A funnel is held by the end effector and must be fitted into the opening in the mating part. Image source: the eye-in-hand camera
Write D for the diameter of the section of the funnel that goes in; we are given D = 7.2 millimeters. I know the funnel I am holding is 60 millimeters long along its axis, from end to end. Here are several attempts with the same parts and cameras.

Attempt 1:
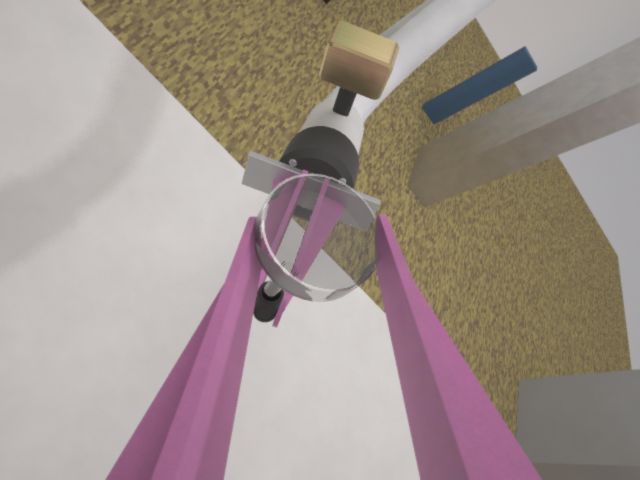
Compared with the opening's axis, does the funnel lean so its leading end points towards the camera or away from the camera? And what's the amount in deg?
2 deg away
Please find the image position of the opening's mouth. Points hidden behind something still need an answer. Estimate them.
[271, 292]
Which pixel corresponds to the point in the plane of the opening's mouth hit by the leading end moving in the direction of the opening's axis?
[268, 295]

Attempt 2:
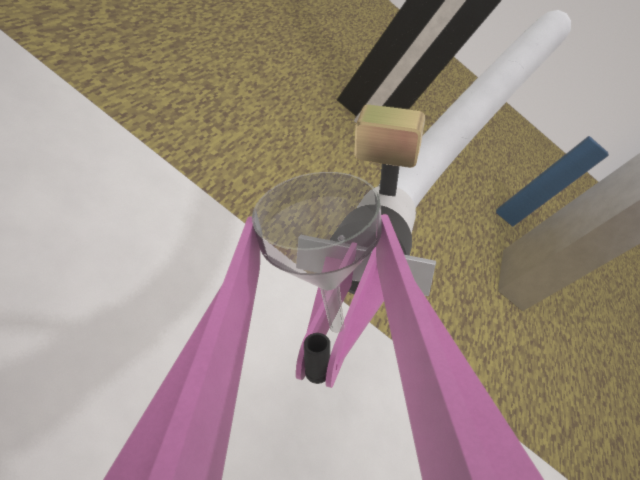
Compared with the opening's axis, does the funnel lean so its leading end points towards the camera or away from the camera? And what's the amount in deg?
3 deg towards
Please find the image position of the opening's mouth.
[317, 343]
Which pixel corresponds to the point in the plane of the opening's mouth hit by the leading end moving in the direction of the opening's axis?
[336, 342]

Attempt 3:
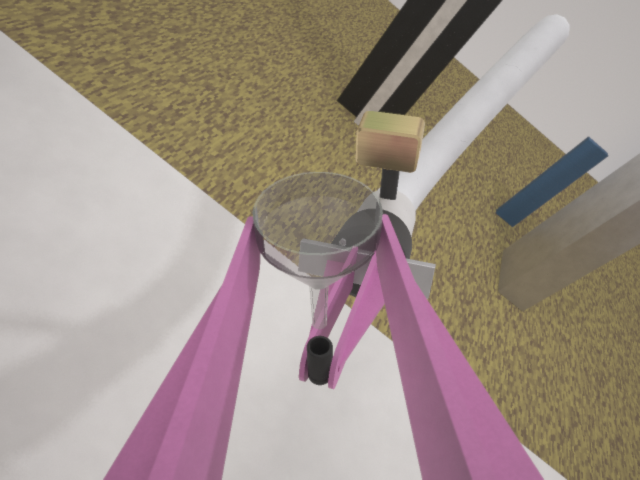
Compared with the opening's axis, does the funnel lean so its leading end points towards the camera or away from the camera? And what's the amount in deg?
0 deg
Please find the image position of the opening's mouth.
[319, 346]
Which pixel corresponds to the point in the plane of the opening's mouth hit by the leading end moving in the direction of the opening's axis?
[319, 346]

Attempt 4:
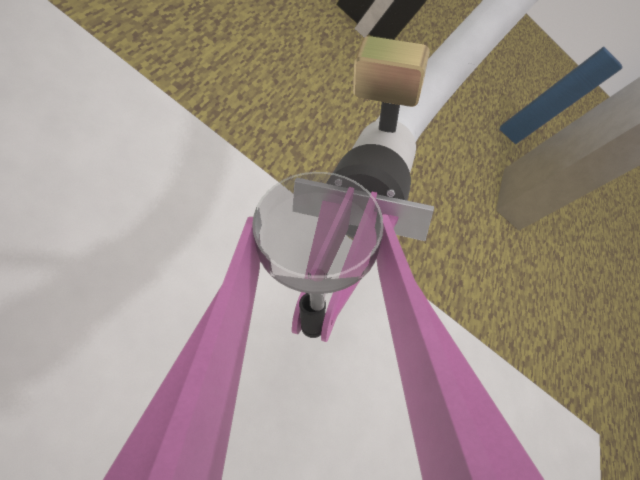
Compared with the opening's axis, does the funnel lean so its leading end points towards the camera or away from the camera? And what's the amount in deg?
3 deg away
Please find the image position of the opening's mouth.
[312, 302]
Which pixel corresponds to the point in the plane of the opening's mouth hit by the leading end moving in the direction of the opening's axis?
[317, 304]

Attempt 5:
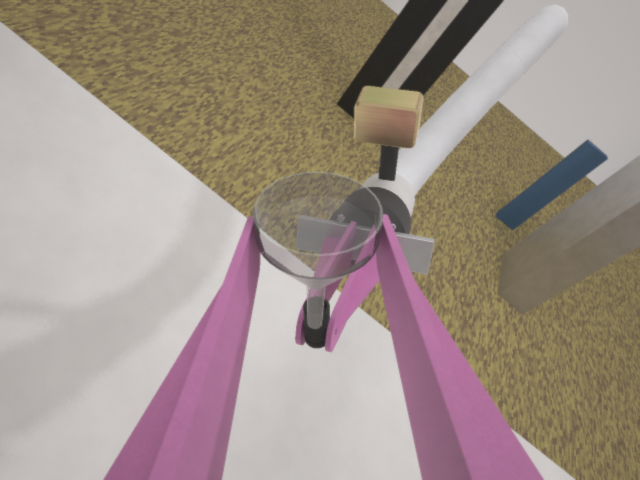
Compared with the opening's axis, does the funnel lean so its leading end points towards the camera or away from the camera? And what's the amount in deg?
1 deg away
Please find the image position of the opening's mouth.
[316, 305]
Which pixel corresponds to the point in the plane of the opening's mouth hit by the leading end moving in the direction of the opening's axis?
[314, 323]

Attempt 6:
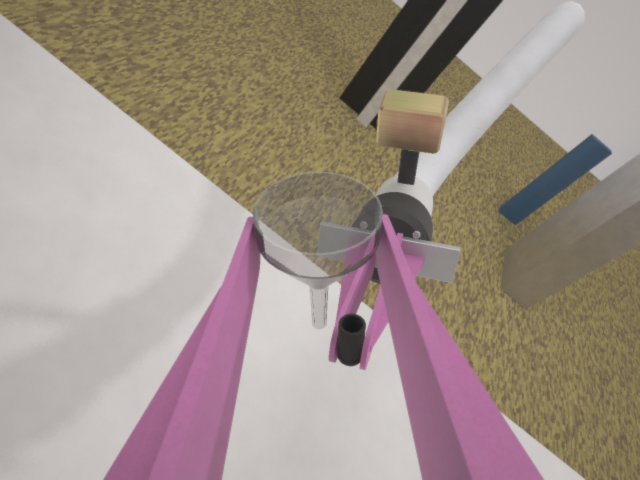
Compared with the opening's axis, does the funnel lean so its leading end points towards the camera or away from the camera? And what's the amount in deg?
0 deg
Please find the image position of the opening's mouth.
[352, 323]
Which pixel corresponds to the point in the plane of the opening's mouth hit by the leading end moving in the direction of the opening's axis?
[319, 325]

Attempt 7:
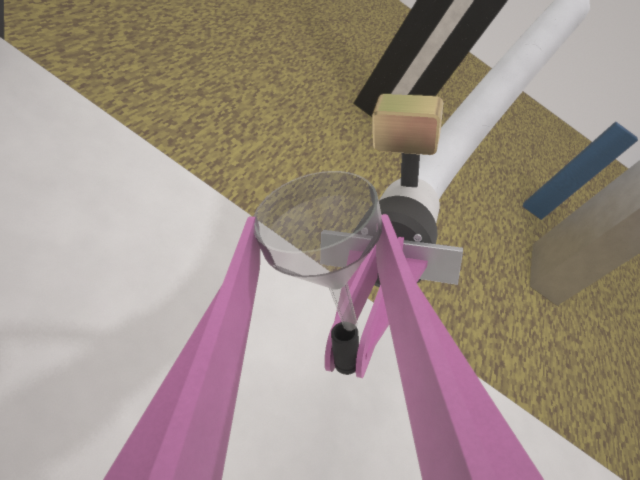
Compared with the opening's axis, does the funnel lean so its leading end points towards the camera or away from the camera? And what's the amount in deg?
2 deg towards
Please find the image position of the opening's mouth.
[344, 332]
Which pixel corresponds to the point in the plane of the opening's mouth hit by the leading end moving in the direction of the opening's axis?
[350, 331]

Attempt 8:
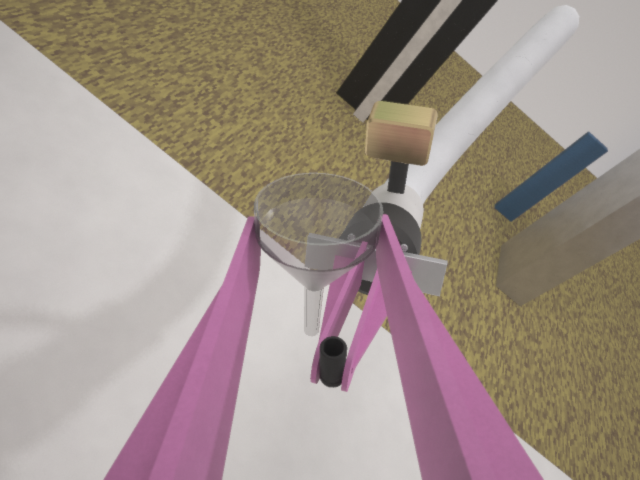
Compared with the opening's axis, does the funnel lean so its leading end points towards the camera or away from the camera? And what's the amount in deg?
6 deg towards
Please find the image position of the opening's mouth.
[333, 347]
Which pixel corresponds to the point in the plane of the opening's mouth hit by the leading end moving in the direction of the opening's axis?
[311, 343]
